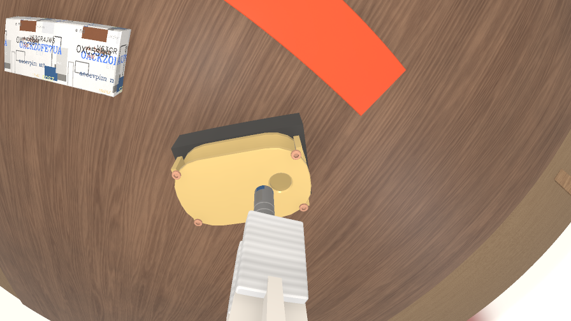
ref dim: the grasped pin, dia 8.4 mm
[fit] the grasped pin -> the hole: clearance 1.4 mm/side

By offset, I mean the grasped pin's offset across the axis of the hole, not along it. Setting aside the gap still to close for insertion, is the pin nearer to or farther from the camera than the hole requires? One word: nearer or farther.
nearer
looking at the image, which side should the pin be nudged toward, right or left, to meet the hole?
right
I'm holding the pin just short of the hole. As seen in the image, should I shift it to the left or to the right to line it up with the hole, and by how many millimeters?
To the right, 8.1 mm
